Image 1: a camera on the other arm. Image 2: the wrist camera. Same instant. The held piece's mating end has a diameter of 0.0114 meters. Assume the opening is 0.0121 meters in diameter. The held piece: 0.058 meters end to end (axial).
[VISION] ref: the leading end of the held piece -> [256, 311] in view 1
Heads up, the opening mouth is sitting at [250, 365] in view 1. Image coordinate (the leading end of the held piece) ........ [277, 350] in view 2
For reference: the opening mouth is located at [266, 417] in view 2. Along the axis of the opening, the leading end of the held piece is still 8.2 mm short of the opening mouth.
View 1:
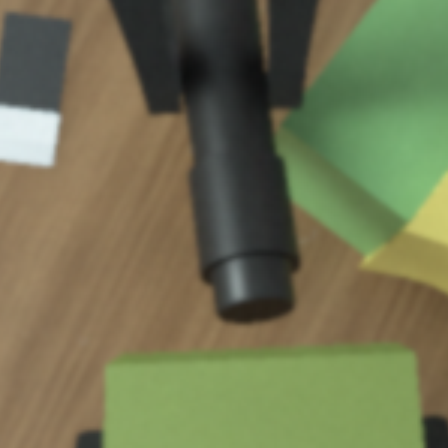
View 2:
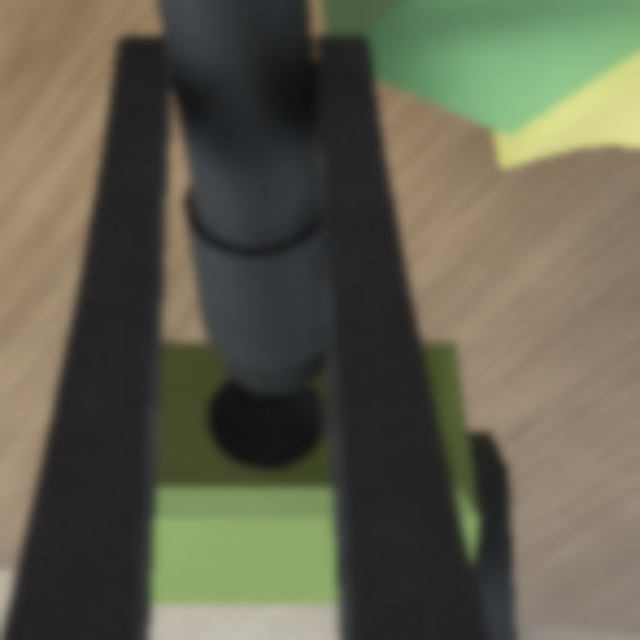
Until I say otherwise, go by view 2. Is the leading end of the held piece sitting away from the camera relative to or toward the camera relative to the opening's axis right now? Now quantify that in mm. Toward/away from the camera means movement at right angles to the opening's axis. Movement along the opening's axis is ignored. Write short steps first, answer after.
View 2: leading end at [277, 350], opening at [266, 417]
View 1: leading end at [256, 311], opening at [250, 365]
Let g be the gap along the axis, d the offset away from view 2's camera, and s the offset to the right in view 2
s ≈ 1.0 mm
In view 2 it looks 6.4 mm out along the axis: 0.6 g + 0.8 d = 6.4
In view 1 it looks 7.5 mm out along the axis: 0.96 g - 0.27 d + 0.01 s = 7.5
Solving: g = 8.3 mm, d = 1.8 mm
Answer: Away, 1.8 mm

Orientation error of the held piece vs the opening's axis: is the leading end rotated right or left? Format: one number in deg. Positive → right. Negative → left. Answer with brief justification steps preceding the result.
Leading end at [277, 350]
30 mm back along its center line: [250, 134]
If it were straight, that would be at [280, 136]
The difference has a component of 29.6 px left
At about 10.71 px/mm, that's 29.6 / 10.71 = 2.8 mm
Its back end leans asin(2.8 / 30) = 5° that way, so its leading end points right
Answer: 5

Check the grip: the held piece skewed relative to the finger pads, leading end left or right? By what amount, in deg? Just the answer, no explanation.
Right, 5°
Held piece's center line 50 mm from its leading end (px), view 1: [214, 6]
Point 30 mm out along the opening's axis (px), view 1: [242, 164]
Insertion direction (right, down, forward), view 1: [0.04, 0.93, -0.37]
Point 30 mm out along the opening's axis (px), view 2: [268, 212]
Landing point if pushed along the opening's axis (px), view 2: [276, 402]
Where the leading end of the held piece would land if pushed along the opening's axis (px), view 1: [258, 368]
